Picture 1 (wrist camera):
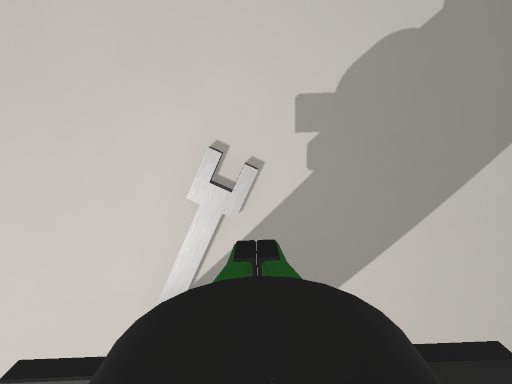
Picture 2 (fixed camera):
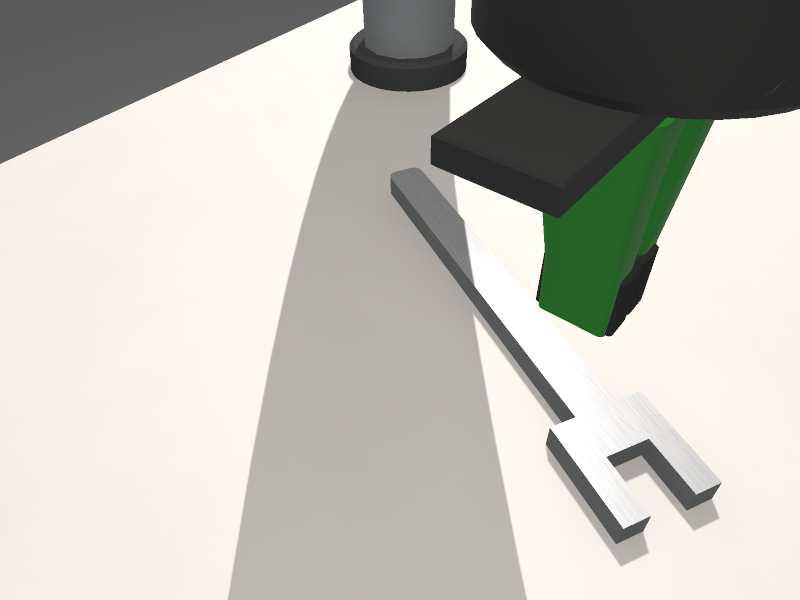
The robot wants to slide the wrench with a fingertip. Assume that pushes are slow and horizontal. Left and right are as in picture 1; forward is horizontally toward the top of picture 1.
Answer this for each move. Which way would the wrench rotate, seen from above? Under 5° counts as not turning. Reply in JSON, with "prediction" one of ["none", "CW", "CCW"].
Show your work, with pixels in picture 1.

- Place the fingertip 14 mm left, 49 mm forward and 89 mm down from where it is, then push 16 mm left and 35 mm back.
Center of mass: [185, 267]
Path: [237, 148] to [218, 192]
The line of the push goes through the center of mass.
That leaves almost no lever to turn it.
Answer: {"prediction": "none"}
